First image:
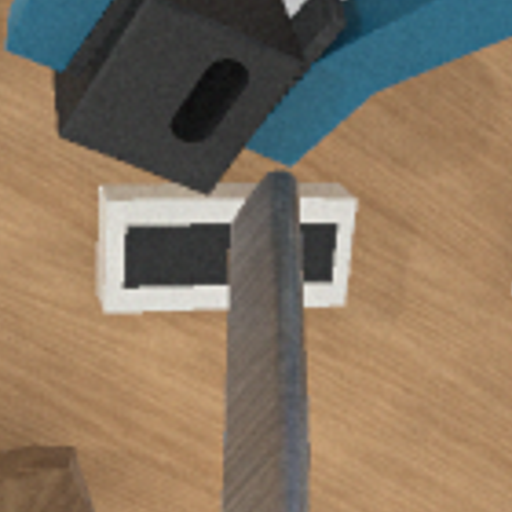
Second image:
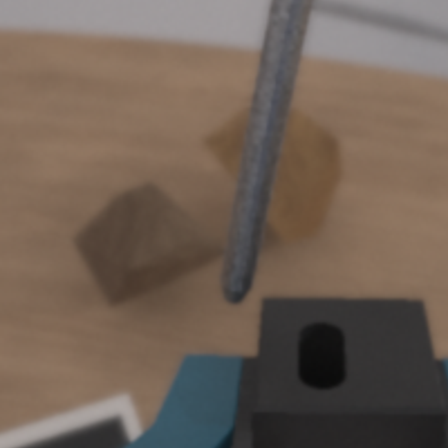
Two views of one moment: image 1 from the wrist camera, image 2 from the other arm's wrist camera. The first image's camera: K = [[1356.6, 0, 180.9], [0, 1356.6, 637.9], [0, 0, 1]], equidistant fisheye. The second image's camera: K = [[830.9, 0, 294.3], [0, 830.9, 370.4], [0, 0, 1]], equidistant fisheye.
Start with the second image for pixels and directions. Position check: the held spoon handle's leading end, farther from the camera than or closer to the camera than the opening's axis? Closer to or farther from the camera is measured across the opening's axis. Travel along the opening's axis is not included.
farther
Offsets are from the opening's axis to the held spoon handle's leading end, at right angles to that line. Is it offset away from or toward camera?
Away
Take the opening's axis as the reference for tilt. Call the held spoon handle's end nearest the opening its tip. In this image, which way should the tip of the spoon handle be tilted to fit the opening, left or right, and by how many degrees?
Right, 11 degrees
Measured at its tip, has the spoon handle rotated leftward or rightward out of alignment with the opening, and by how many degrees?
Leftward, 11°
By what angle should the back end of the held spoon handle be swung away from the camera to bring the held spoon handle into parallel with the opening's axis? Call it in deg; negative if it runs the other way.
1
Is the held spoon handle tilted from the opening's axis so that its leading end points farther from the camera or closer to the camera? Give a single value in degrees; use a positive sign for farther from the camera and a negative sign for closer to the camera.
1
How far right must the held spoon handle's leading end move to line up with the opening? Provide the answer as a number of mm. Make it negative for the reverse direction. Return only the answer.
12
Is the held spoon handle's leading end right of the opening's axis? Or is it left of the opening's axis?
left
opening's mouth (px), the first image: [209, 101]
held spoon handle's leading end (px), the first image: [263, 192]
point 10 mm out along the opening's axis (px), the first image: [218, 140]
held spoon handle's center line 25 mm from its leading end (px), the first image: [264, 290]
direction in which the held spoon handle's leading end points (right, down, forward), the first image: [0.04, -0.76, 0.65]
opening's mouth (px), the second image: [321, 354]
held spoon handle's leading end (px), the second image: [235, 287]
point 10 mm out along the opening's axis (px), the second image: [323, 294]
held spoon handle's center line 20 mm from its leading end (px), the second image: [259, 161]
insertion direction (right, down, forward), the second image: [-0.01, 0.78, 0.63]
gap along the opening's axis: 6 mm
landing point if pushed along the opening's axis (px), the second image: [236, 325]
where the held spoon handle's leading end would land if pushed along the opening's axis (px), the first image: [256, 166]
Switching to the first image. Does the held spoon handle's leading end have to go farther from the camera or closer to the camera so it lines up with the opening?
closer
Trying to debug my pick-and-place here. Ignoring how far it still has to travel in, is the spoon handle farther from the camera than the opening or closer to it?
Farther
